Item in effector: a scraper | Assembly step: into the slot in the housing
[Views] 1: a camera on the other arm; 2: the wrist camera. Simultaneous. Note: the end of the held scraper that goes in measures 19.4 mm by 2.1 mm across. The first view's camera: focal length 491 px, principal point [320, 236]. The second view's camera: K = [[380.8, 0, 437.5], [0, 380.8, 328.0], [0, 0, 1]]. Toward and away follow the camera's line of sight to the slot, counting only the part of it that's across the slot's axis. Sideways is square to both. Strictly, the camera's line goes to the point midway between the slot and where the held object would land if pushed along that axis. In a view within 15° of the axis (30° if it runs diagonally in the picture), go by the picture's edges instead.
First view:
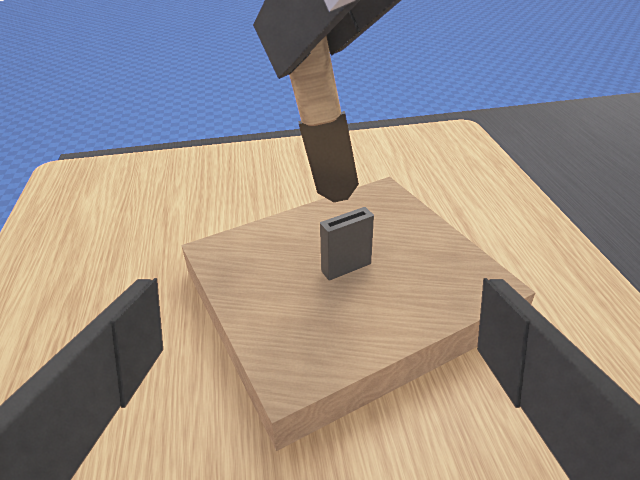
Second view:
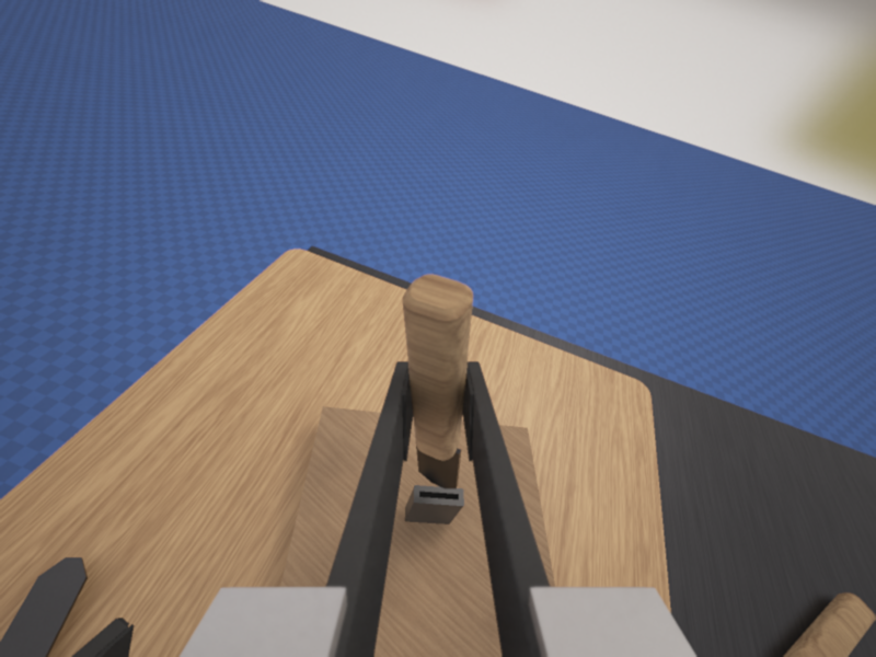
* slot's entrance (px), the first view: [347, 218]
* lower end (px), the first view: [340, 200]
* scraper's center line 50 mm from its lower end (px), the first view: [319, 105]
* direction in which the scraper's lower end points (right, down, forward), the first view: [0.20, 0.70, 0.69]
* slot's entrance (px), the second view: [439, 495]
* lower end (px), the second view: [437, 484]
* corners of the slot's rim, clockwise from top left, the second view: [419, 490], [458, 493], [458, 500], [419, 497]
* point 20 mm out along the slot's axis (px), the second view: [447, 480]
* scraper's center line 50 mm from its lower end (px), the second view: [437, 436]
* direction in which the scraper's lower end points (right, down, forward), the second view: [0.00, 0.68, 0.74]
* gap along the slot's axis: 11 mm
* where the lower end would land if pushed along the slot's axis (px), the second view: [433, 492]
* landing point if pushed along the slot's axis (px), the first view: [340, 219]
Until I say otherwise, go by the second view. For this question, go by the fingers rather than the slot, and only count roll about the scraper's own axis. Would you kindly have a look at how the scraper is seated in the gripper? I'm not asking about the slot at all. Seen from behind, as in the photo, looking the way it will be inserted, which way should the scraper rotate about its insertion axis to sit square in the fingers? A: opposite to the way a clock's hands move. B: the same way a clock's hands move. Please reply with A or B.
A
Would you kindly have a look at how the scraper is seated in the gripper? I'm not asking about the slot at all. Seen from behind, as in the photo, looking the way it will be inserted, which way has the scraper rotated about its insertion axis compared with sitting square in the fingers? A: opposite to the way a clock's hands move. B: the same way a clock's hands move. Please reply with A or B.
B
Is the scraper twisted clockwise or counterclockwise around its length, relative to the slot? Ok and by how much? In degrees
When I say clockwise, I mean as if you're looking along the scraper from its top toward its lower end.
clockwise, 25°
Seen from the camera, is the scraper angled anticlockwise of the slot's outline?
No
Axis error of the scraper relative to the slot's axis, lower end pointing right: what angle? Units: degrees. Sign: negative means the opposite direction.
10
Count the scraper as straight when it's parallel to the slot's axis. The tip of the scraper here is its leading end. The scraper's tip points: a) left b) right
b
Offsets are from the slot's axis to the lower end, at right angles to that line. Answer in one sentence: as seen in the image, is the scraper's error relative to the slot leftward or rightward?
Its error is leftward.
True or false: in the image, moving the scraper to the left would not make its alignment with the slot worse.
False
